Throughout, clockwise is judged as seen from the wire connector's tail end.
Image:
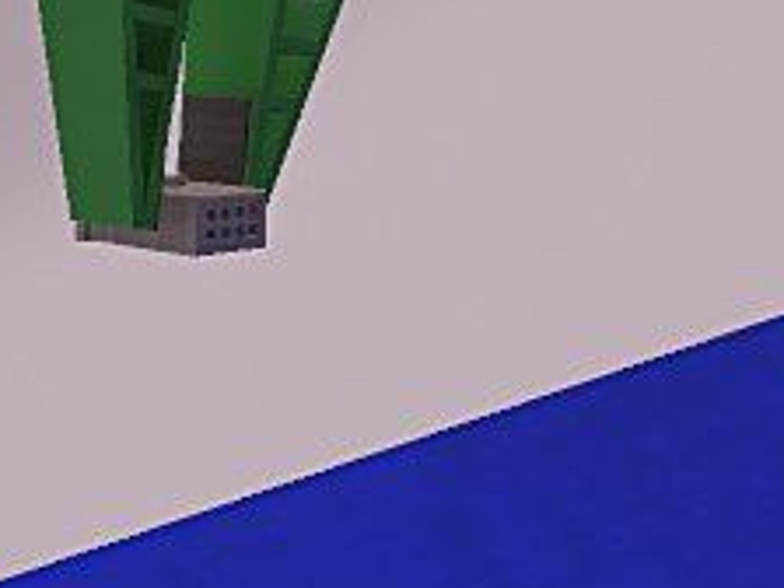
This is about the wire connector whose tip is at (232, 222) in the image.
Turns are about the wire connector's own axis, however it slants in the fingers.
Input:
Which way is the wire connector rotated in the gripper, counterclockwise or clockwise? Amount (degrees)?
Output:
clockwise, 8°
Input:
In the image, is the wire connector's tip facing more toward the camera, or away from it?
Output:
toward
